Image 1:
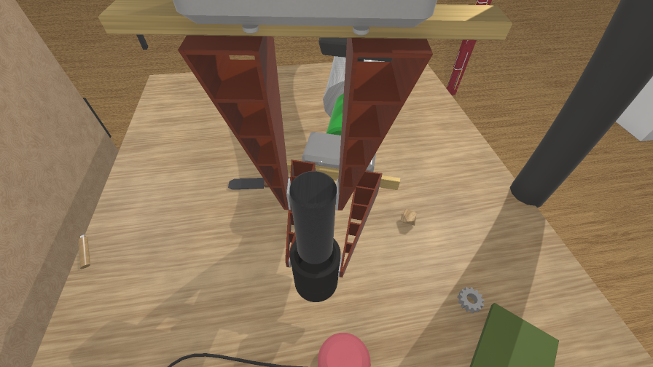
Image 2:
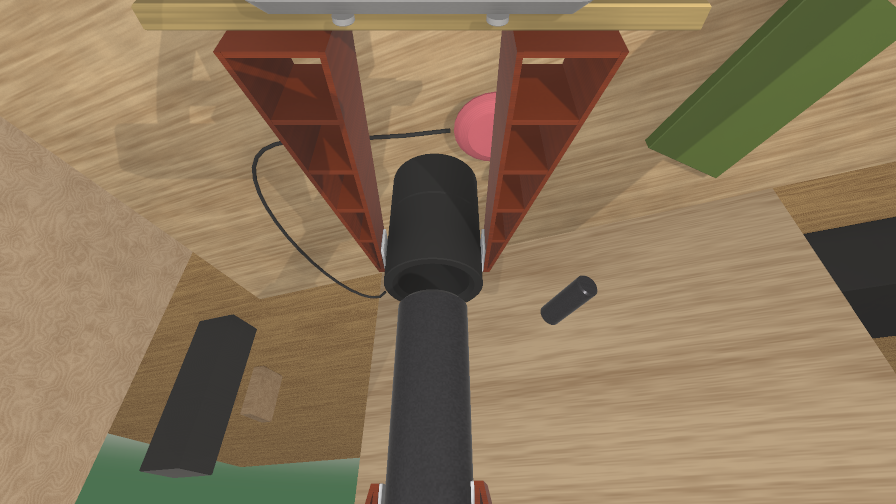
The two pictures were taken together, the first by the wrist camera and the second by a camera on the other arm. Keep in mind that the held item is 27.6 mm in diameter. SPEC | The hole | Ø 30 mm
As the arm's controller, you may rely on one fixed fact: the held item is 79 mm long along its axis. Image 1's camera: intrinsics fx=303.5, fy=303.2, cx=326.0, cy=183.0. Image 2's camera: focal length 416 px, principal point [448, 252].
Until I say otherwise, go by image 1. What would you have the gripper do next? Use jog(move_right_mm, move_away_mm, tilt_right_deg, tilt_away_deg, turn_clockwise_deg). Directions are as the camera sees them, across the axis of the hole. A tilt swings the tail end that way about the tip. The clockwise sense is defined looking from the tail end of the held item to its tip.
jog(0.0, -0.1, 0, 0, 0)
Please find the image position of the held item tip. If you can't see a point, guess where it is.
[315, 248]
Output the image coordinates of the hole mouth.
[315, 253]
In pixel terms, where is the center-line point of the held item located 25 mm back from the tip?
[314, 232]
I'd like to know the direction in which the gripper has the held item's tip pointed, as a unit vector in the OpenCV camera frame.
[-0.01, 0.62, 0.78]
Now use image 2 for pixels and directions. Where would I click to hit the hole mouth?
[433, 286]
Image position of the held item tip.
[433, 304]
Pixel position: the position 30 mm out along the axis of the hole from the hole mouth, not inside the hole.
[432, 355]
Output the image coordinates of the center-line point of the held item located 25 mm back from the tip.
[431, 364]
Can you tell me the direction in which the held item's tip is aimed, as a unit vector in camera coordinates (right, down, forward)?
[0.00, -0.82, 0.57]
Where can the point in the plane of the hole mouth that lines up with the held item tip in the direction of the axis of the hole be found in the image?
[433, 286]
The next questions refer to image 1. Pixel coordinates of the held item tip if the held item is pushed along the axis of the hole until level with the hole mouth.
[315, 253]
